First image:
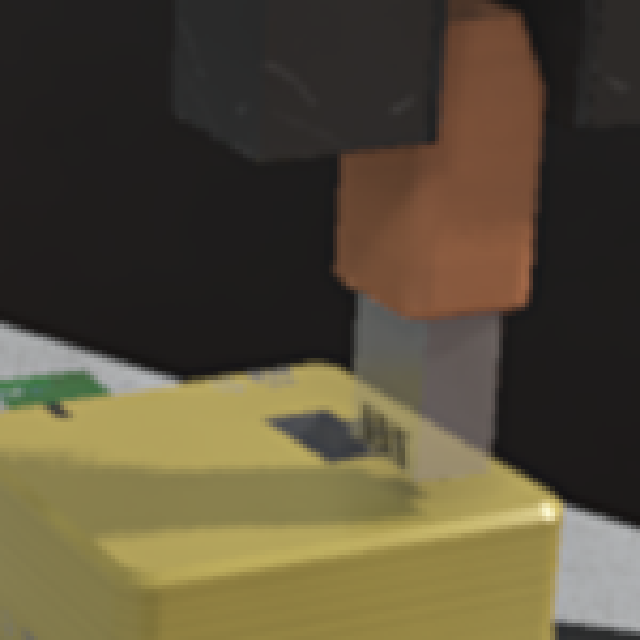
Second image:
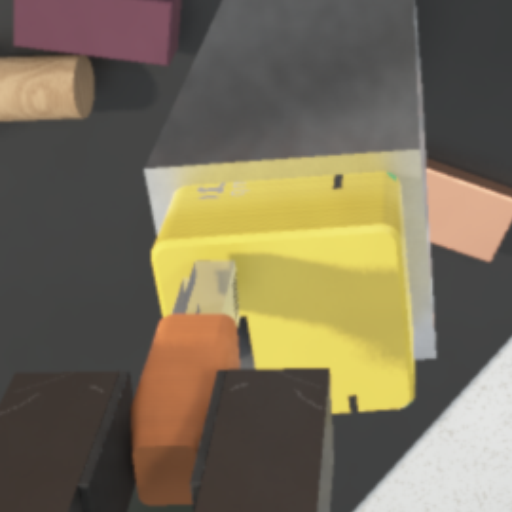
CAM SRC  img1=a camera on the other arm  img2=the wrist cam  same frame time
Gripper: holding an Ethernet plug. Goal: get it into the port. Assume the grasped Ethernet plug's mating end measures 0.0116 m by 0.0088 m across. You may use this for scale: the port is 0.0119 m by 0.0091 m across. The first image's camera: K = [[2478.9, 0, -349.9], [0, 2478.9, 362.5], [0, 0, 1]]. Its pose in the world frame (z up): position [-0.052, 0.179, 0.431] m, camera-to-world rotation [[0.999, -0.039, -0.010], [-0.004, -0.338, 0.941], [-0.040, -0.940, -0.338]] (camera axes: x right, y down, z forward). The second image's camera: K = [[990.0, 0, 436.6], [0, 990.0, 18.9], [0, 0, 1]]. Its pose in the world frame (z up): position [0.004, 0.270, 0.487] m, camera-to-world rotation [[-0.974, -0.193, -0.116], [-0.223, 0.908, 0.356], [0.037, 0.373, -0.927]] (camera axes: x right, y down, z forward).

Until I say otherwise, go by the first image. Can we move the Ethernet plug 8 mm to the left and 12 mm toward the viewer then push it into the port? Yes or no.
No. That move goes the wrong way. Roll the Ethernet plug 4.1° anticlockwise, as seen from its rear end. Shift the Ethernet plug 8 mm to the left and 12 mm away from the viewer. Then push it straight in.
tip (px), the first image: [417, 455]
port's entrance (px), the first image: [327, 435]
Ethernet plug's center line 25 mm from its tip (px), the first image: [436, 177]
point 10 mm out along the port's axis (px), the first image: [333, 333]
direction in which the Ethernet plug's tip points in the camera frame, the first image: [0.04, 0.94, 0.34]
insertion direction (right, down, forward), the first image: [0.04, 0.94, 0.34]
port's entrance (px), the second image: [231, 344]
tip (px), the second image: [217, 288]
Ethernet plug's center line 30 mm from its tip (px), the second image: [181, 422]
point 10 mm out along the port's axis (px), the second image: [222, 384]
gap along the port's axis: 4 mm
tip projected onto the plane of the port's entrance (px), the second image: [221, 275]
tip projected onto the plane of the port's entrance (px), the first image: [414, 492]
